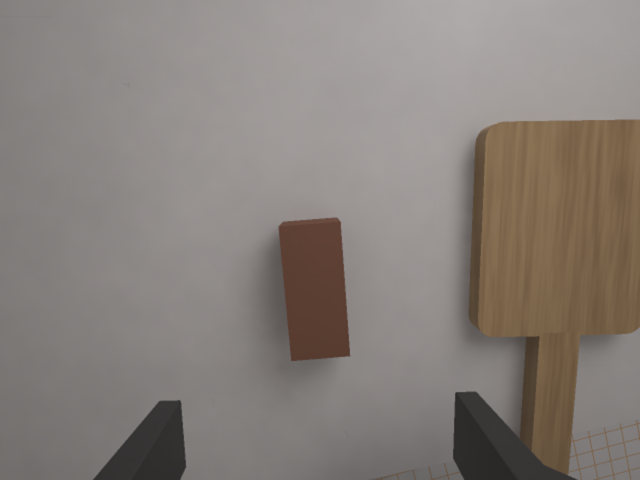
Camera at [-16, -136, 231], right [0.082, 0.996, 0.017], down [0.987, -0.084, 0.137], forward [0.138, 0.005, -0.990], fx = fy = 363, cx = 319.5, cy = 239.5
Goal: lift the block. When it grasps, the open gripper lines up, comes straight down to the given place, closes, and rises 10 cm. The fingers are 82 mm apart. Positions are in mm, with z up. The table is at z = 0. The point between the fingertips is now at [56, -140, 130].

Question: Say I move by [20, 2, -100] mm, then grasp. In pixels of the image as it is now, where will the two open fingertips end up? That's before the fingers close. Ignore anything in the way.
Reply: [252, 350] and [392, 346]

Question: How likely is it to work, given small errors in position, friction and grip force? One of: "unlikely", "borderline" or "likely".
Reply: borderline
